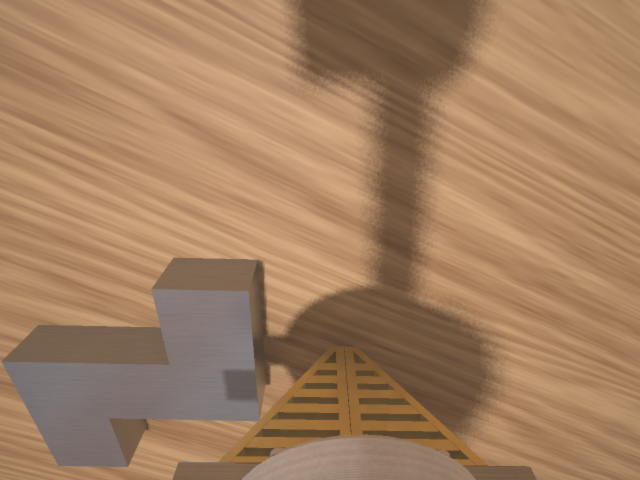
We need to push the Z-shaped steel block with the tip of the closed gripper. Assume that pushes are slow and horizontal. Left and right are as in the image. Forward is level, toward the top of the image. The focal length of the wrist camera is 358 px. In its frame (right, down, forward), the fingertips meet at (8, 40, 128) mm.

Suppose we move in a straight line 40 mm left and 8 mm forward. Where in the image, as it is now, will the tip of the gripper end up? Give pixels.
(228, 334)

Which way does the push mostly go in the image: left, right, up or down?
left

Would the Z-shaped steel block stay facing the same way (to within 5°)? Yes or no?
No
